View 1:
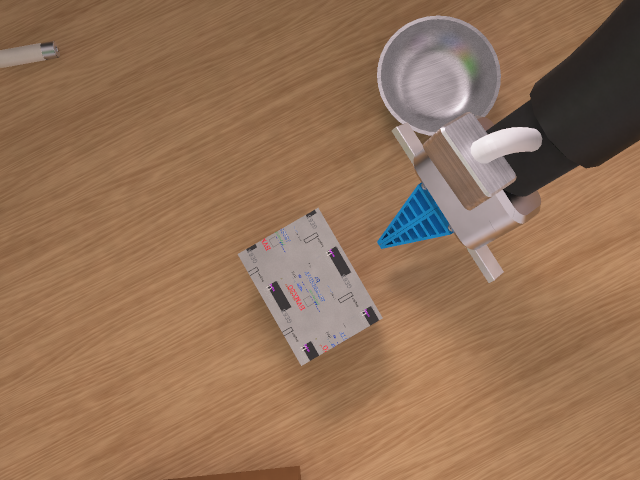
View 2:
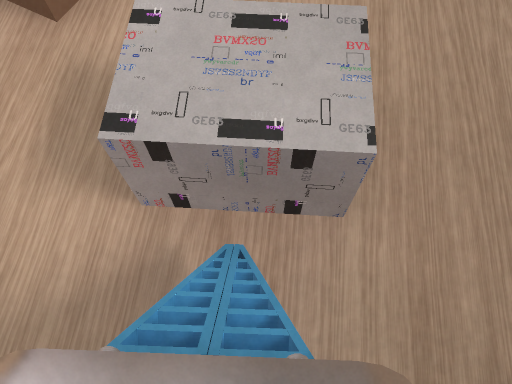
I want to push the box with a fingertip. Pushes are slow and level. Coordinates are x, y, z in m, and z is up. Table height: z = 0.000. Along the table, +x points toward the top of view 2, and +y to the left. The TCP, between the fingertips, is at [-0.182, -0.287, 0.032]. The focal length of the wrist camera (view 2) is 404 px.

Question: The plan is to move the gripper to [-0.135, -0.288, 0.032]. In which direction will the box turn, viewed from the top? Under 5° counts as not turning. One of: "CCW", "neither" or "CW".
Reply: neither
